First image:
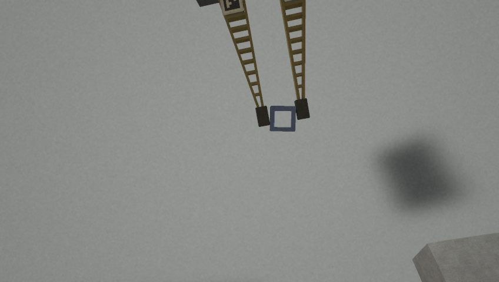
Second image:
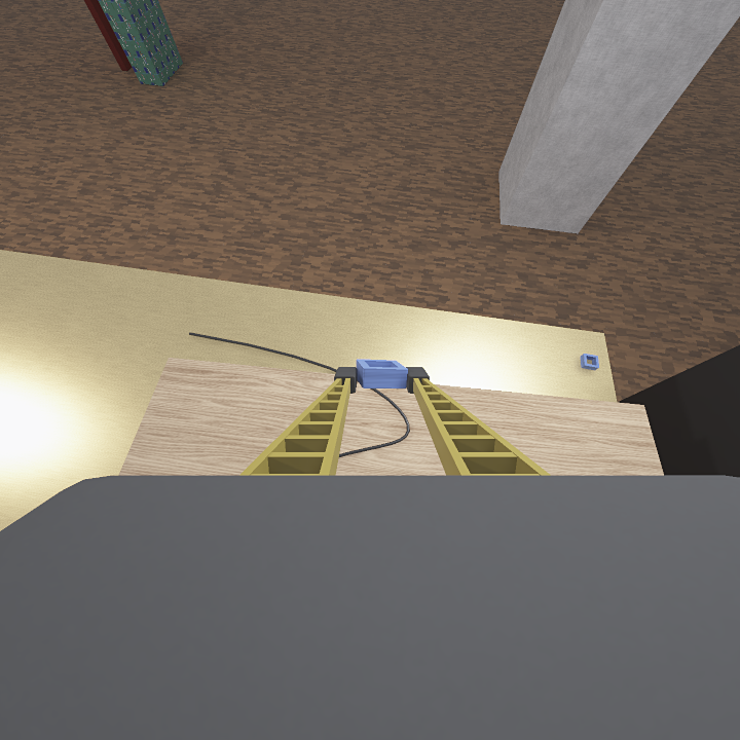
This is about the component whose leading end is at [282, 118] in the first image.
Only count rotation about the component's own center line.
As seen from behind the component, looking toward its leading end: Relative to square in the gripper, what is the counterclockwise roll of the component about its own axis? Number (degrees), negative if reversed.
12

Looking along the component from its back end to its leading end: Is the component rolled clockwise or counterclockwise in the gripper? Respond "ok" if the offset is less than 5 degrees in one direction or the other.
Counterclockwise
